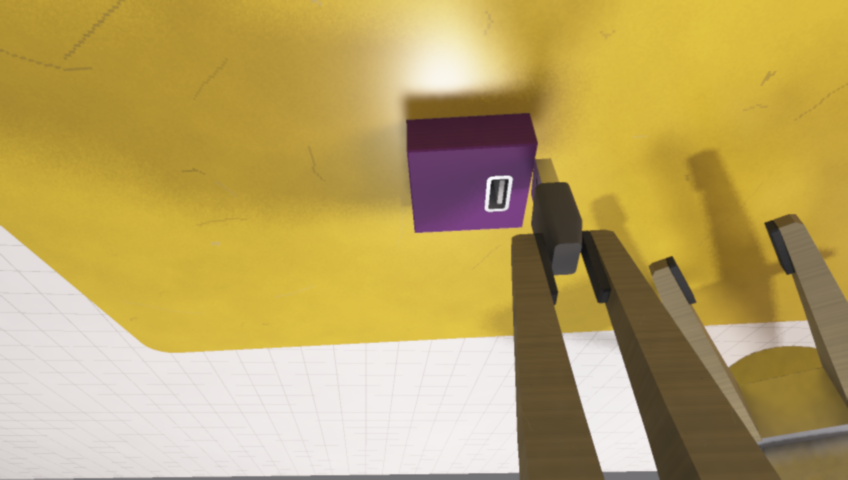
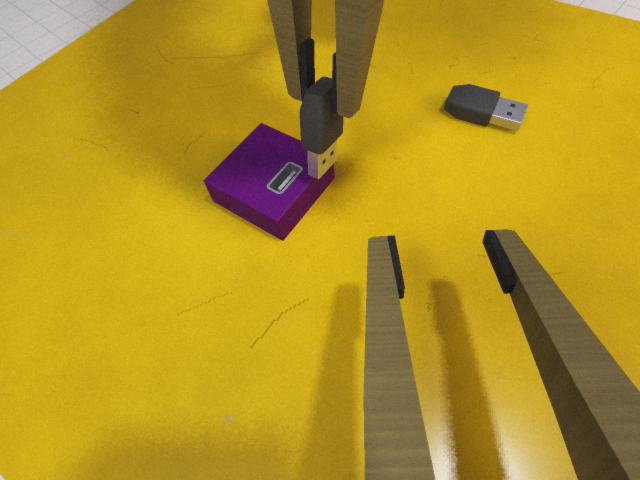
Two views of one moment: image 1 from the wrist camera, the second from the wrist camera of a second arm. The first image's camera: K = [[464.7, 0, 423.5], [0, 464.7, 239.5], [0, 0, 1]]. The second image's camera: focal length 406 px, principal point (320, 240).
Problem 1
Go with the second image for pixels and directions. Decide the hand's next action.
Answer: Tilt the held USB connector's rear end 4.3° to the left and 7.1° toward the viewer, pivoting on its tip. Shift the held USB connector 13.7 mm to the left. Then guide it straight in.
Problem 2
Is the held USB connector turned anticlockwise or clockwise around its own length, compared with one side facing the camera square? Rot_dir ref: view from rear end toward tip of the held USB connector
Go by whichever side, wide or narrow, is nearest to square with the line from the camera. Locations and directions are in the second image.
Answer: Clockwise
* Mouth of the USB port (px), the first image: (498, 194)
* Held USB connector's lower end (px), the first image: (540, 176)
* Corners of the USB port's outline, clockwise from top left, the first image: (490, 179), (509, 178), (505, 208), (487, 209)
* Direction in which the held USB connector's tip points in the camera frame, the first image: [0.00, -0.69, 0.72]
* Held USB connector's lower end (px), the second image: (322, 167)
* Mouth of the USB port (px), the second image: (284, 177)
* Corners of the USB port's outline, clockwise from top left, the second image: (289, 163), (301, 168), (280, 192), (268, 186)
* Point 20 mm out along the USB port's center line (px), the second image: (276, 136)
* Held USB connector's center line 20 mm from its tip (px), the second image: (322, 119)
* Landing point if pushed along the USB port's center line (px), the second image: (322, 172)
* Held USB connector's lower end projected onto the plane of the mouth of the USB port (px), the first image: (538, 170)
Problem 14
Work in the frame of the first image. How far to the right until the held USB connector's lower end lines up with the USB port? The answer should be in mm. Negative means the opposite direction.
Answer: -12.4
